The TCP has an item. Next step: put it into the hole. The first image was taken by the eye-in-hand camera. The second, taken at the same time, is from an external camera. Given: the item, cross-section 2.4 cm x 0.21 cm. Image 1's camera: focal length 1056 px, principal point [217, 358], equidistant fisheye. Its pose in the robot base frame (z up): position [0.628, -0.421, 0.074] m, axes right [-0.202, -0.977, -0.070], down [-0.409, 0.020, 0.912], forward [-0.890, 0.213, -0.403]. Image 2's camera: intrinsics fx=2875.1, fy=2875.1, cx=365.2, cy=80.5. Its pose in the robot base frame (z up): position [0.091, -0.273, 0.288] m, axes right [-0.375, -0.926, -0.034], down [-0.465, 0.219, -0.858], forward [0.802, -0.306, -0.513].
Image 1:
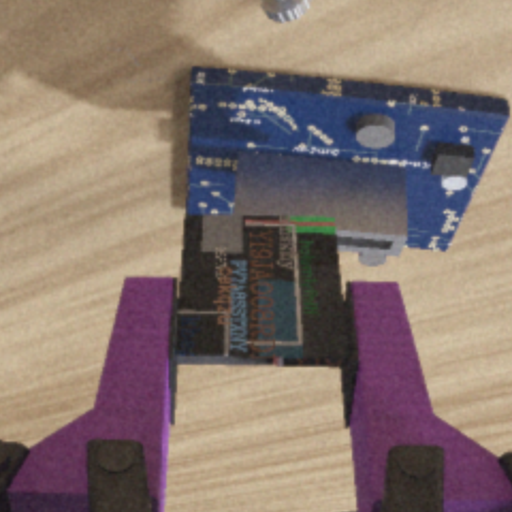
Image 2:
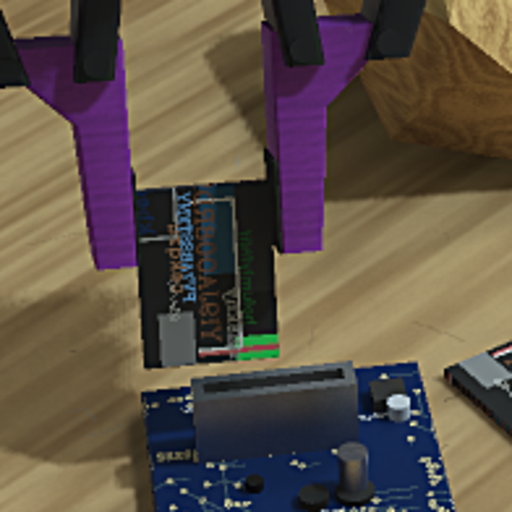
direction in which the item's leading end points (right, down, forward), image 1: [0.02, -0.71, 0.71]
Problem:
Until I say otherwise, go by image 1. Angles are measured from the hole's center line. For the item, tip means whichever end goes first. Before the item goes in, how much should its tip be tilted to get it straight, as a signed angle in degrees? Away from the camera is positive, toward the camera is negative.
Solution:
-21.0°
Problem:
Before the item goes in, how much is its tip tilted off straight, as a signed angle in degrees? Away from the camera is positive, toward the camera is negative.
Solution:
+21.0°
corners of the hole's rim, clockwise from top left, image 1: [244, 227], [393, 241], [390, 250], [243, 236]
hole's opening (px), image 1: [318, 238]
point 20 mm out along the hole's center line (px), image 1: [314, 348]
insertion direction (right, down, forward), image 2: [0.03, 0.86, 0.51]
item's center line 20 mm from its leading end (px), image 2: [205, 251]
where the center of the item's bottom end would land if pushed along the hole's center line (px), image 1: [259, 214]
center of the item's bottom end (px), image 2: [211, 362]
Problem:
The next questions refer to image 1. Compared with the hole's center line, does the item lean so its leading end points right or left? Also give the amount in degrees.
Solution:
3.5° left
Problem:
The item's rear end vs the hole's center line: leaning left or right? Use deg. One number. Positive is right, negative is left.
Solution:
3.5
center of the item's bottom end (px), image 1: [259, 219]
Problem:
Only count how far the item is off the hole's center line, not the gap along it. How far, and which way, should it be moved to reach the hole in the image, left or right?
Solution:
9.8 mm right
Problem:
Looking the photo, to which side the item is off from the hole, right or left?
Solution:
Left
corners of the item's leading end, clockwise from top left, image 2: [143, 366], [278, 354], [279, 357], [144, 369]
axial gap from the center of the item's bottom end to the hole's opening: 1.0 mm
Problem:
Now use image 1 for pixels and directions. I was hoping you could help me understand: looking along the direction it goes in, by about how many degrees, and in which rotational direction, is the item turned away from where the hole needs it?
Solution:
2.8° counterclockwise
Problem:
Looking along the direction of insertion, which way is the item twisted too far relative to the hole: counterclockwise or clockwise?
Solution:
counterclockwise
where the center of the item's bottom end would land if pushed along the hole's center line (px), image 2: [212, 366]
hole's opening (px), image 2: [273, 381]
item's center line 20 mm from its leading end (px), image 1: [261, 303]
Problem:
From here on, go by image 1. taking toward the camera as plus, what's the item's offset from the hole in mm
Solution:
+6.9 mm
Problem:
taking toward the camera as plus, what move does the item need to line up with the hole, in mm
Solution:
-6.9 mm
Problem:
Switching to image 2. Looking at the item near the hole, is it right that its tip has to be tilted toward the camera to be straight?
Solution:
No
